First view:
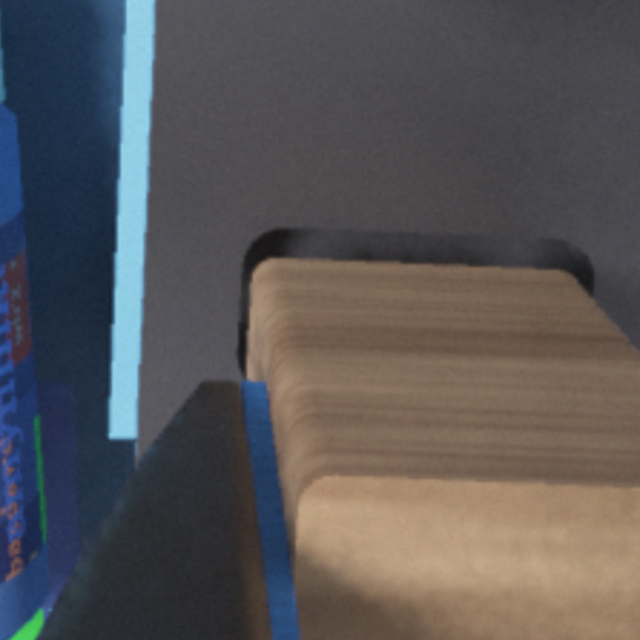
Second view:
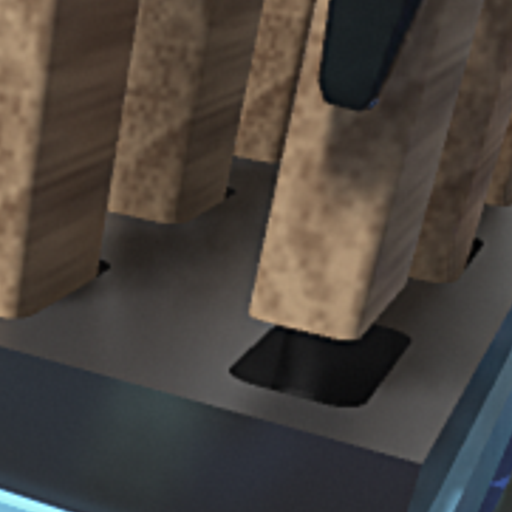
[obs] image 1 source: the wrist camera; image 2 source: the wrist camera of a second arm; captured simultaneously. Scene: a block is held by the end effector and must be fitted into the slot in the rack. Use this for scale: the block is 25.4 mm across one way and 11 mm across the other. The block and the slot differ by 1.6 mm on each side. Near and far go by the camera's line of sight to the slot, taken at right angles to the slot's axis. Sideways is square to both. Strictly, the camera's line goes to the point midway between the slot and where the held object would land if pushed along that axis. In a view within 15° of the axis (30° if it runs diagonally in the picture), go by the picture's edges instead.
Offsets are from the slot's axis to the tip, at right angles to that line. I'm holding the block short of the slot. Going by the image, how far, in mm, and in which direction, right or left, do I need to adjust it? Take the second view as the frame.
0.8 mm, right

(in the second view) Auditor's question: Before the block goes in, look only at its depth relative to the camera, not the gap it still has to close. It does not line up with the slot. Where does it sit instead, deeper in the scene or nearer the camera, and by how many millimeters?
Nearer the camera, 1.0 mm
